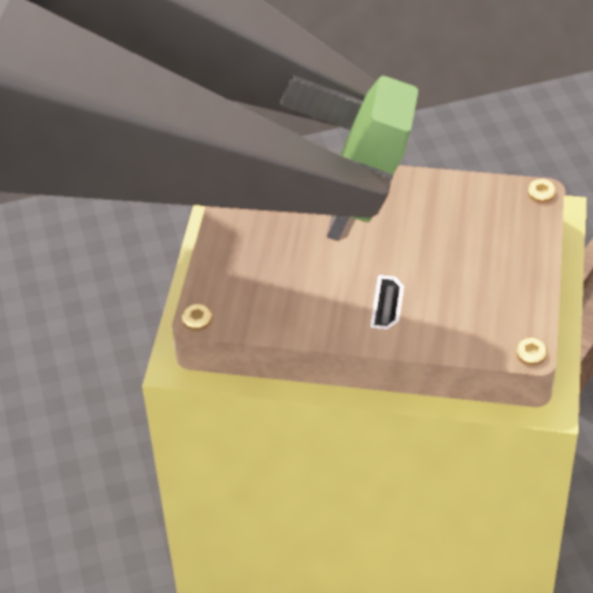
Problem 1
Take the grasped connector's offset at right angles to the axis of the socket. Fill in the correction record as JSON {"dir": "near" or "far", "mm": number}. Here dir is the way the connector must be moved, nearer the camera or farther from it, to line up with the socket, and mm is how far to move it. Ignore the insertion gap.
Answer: {"dir": "near", "mm": 0.9}
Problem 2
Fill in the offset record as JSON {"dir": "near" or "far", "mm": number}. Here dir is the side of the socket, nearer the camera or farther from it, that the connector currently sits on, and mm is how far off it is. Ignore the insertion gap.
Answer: {"dir": "far", "mm": 0.9}
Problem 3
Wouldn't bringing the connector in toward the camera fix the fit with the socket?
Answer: Yes
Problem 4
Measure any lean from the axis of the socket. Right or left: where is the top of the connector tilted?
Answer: right
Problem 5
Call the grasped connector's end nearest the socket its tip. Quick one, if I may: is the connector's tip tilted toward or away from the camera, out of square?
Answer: Away
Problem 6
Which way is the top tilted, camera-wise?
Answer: Toward the camera.
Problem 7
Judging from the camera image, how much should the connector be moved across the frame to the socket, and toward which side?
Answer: 10.3 mm toward the right
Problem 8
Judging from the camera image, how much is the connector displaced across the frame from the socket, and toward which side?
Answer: 10.3 mm toward the left
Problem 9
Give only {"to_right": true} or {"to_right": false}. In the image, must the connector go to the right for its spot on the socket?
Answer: {"to_right": true}
